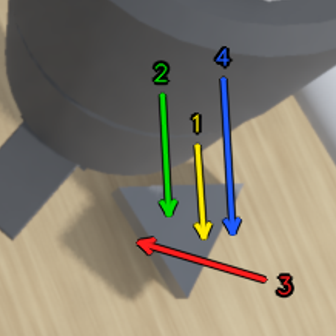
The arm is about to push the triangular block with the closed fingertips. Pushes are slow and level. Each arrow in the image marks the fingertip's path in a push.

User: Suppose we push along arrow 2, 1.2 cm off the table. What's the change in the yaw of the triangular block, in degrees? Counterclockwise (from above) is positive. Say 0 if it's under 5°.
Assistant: 25
